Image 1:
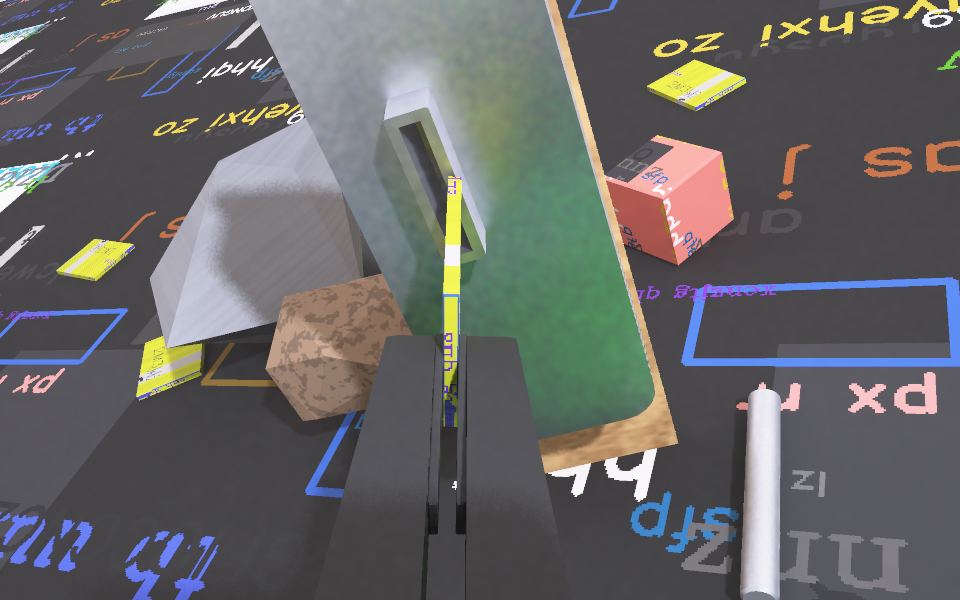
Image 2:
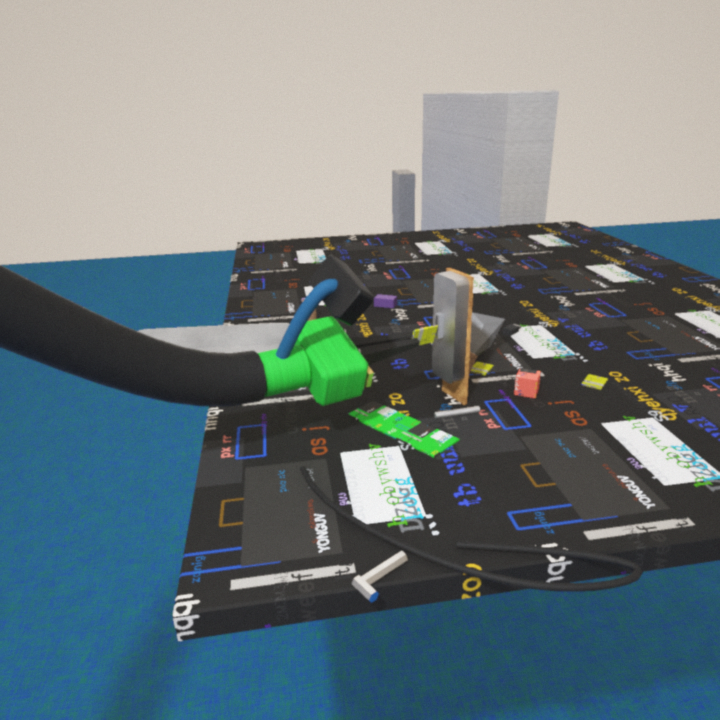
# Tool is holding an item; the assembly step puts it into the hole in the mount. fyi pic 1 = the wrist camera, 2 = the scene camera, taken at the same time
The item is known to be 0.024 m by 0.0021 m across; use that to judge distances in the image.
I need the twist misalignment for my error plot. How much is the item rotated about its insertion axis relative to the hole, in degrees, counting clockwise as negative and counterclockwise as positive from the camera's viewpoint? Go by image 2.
-20°

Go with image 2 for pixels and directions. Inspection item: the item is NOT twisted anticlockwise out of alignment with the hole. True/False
True

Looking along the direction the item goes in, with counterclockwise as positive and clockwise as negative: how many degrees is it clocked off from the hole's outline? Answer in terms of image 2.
-20°

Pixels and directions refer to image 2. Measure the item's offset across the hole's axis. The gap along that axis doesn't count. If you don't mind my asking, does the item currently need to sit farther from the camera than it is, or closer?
closer

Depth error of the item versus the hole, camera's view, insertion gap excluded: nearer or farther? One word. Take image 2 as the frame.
farther

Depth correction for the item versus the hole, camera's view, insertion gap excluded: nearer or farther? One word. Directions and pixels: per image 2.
nearer

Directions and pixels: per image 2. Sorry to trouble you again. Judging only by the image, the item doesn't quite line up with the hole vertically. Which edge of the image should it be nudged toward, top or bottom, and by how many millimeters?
Top, 7.8 mm

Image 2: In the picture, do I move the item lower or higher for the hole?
Move it higher in the picture.

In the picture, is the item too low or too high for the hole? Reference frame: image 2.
It's too low in the picture.
